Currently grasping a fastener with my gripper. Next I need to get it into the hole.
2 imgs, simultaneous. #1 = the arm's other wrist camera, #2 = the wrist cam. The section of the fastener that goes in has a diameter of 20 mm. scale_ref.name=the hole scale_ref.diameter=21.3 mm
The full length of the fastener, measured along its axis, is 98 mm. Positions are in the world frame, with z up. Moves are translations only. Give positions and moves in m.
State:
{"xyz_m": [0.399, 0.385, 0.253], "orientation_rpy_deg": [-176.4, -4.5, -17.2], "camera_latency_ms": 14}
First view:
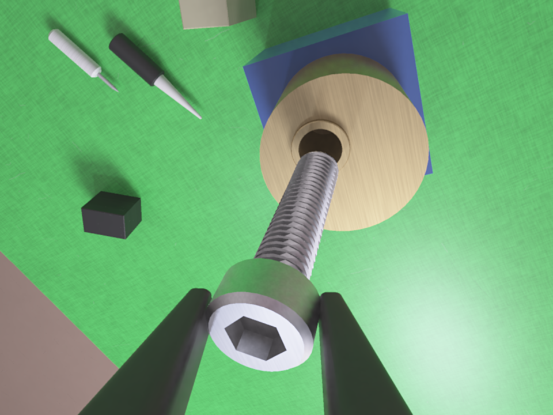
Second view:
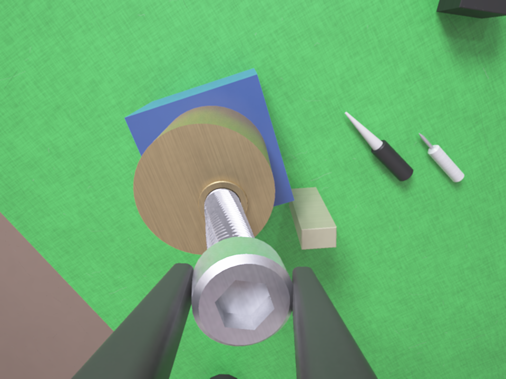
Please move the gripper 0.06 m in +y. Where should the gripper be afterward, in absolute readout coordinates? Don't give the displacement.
[0.399, 0.445, 0.253]

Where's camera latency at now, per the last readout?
14 ms
